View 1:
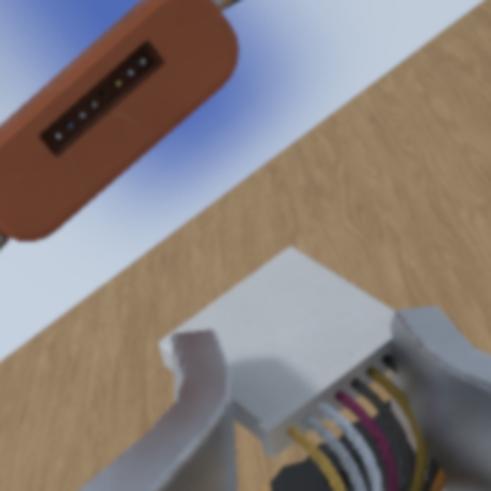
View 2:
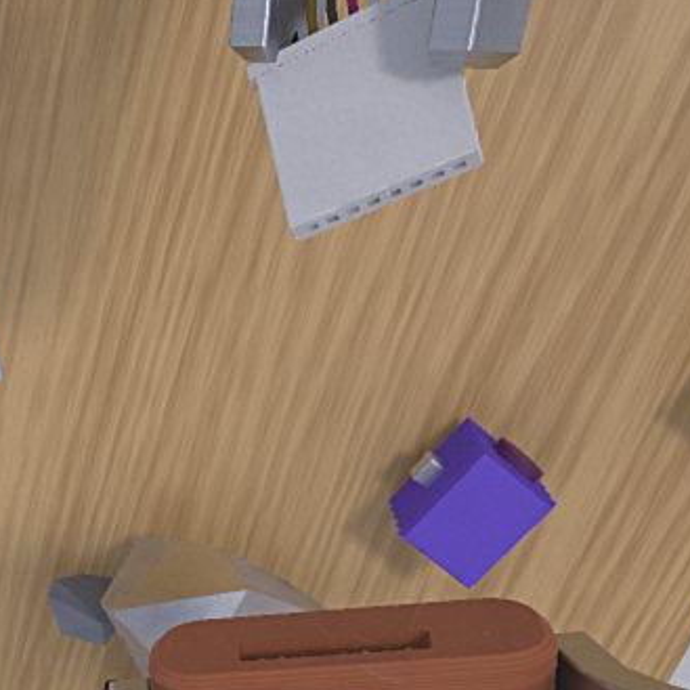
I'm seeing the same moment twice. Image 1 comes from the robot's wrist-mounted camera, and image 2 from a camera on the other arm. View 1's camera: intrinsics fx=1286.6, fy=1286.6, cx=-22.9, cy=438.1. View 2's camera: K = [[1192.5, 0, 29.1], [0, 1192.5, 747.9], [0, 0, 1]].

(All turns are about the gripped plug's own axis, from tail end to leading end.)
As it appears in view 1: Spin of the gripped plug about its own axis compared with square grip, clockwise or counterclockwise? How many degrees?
counterclockwise, 11°
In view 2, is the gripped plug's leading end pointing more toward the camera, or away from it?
toward
